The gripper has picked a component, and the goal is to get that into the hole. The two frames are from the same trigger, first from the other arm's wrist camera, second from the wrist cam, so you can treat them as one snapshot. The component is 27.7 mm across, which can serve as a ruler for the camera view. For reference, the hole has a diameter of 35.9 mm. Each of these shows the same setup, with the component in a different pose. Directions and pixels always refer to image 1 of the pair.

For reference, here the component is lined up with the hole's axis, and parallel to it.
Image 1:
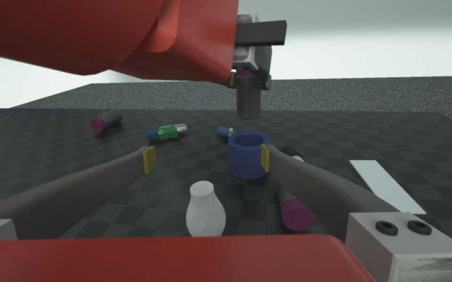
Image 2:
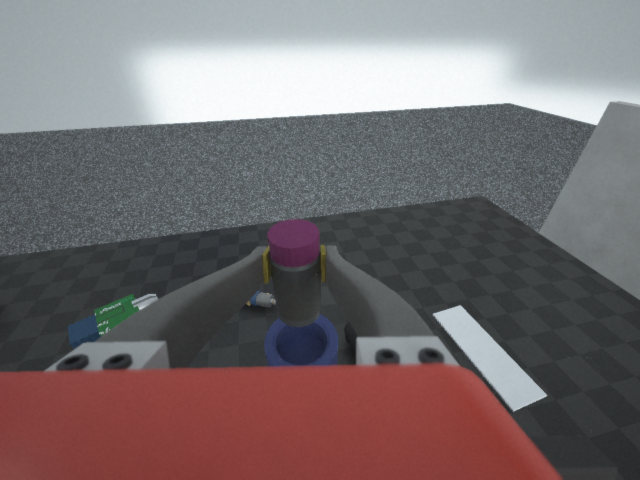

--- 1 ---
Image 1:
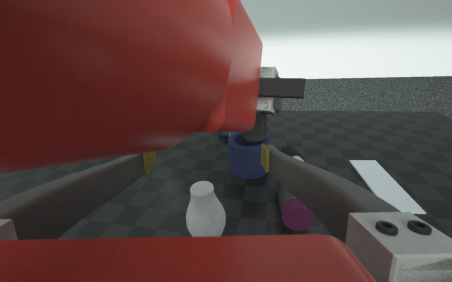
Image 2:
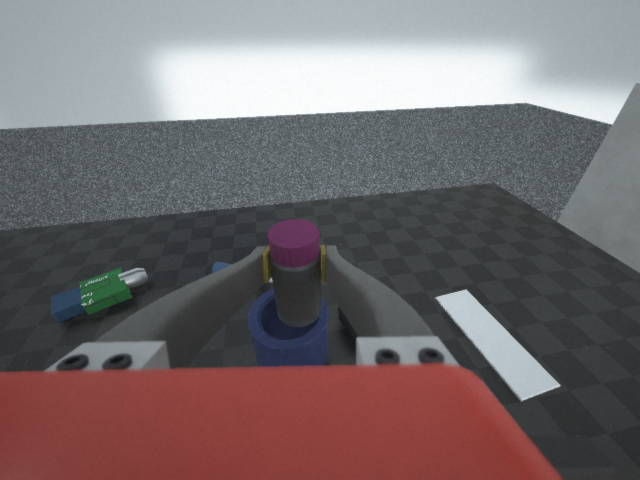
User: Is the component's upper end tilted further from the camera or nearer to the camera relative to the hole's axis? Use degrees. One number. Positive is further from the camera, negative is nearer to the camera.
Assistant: 0

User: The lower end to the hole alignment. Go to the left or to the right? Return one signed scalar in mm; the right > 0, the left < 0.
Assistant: -7

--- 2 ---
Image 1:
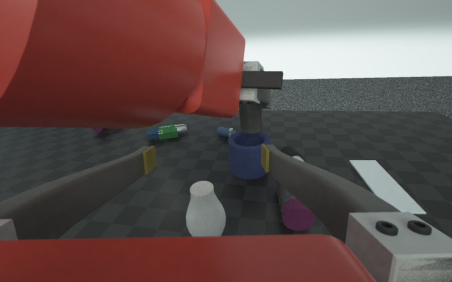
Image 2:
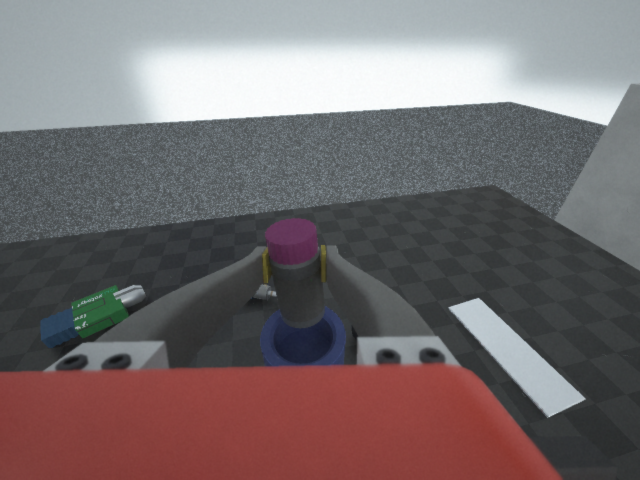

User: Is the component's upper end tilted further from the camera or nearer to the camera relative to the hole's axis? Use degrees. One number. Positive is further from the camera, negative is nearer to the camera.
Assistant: 4

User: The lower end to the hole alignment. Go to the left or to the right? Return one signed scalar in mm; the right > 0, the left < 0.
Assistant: -4

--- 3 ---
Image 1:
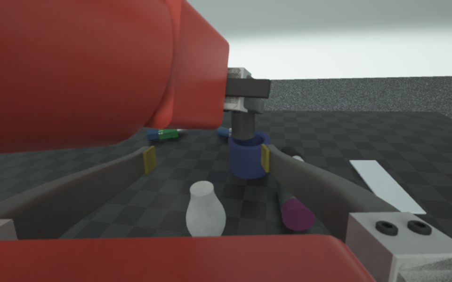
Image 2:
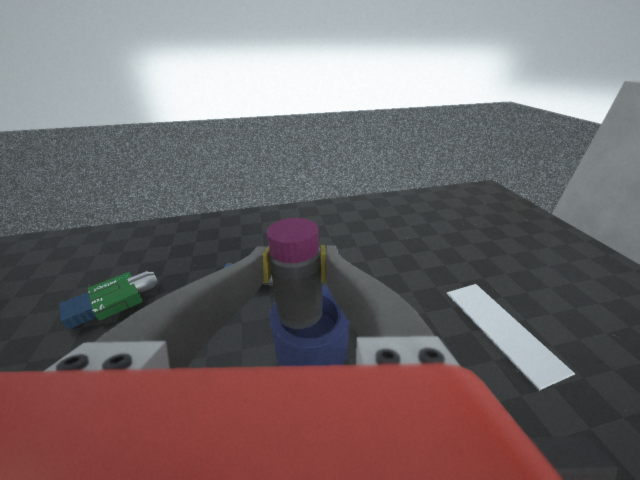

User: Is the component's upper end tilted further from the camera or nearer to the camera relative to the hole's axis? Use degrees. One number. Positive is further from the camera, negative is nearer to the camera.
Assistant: 5

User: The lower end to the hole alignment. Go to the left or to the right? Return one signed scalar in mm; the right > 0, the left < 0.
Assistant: 7

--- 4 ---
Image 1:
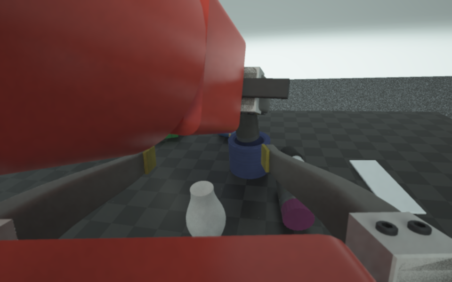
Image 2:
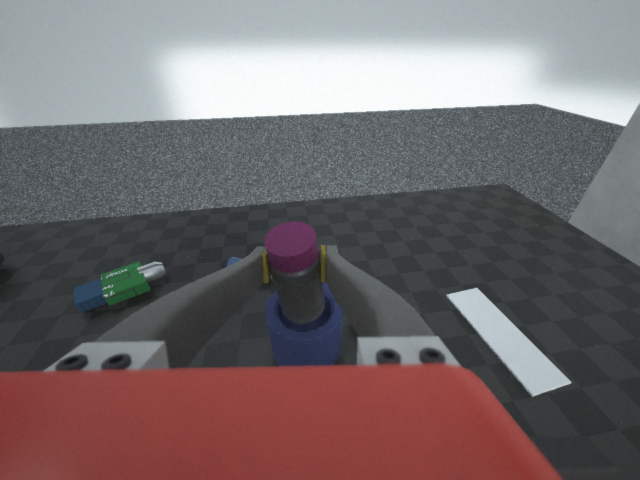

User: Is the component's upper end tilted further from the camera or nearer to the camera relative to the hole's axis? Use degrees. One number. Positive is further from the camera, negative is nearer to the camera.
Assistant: -6

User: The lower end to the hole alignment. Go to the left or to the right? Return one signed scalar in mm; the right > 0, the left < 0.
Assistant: 1
